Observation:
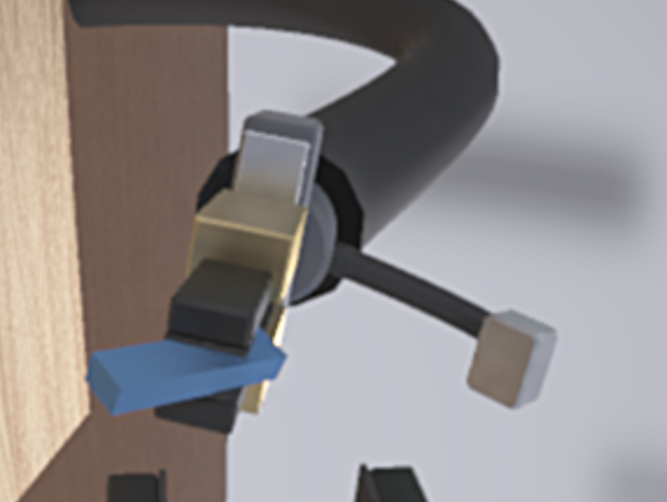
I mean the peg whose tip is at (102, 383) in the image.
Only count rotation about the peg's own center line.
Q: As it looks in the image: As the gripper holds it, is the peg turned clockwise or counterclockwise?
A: Clockwise
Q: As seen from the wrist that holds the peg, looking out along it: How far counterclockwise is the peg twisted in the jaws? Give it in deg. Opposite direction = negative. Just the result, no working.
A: 16
